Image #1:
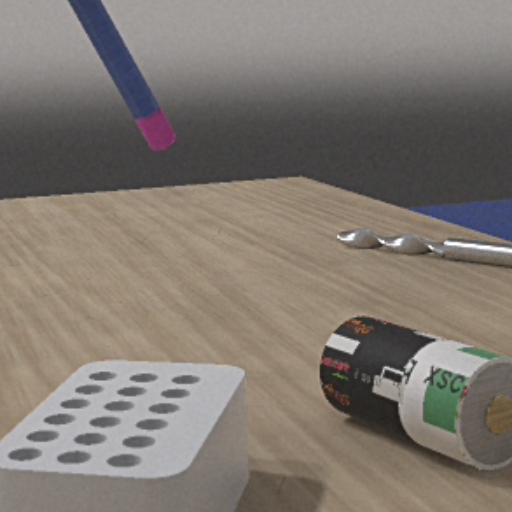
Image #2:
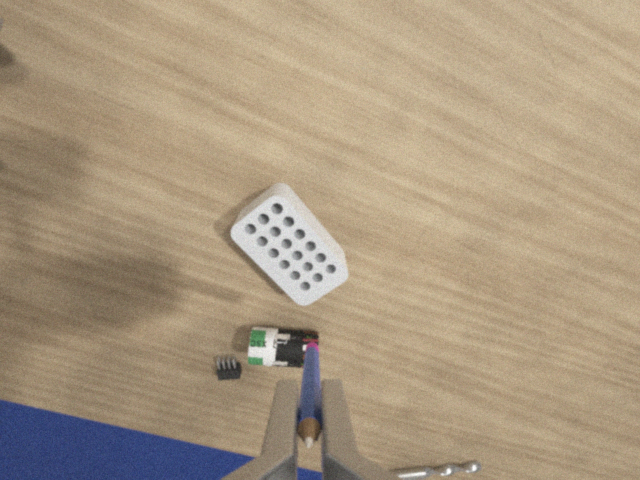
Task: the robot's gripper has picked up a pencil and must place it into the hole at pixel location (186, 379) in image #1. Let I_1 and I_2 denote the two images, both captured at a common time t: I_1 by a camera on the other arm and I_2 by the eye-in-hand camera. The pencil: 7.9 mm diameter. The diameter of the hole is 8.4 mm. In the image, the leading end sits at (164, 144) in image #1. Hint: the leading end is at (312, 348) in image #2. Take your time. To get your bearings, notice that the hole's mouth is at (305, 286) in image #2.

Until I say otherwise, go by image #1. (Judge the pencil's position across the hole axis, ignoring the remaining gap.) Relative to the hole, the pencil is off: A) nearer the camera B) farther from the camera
B
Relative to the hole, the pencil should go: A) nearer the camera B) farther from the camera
A
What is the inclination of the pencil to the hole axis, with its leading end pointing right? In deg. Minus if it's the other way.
24
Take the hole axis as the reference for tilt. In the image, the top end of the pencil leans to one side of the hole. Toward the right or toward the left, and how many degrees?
Toward the left, 24°
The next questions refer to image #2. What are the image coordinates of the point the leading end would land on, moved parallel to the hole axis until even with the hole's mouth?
(311, 285)
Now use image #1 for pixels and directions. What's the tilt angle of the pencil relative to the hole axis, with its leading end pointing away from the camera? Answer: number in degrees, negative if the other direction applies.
21
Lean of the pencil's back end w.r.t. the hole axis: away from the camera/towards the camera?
towards
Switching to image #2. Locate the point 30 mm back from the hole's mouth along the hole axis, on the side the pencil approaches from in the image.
(304, 310)
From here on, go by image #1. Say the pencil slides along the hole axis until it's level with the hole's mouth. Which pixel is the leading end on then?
(174, 376)
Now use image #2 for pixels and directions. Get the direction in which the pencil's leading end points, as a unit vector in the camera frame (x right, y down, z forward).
[-0.01, 0.10, 1.00]
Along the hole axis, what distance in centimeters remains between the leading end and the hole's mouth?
6.7 cm
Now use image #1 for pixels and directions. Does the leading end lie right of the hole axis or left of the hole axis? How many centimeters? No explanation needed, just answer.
left, 0.3 cm
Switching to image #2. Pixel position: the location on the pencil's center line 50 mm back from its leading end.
(311, 373)
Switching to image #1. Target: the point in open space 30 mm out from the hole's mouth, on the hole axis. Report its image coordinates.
(181, 276)
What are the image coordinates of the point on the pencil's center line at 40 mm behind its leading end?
(99, 26)
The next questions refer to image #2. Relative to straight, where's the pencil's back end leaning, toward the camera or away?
It's leaning toward the camera.
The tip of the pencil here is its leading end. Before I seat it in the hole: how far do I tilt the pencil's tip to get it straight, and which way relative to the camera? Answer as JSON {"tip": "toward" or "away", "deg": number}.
{"tip": "toward", "deg": 32}
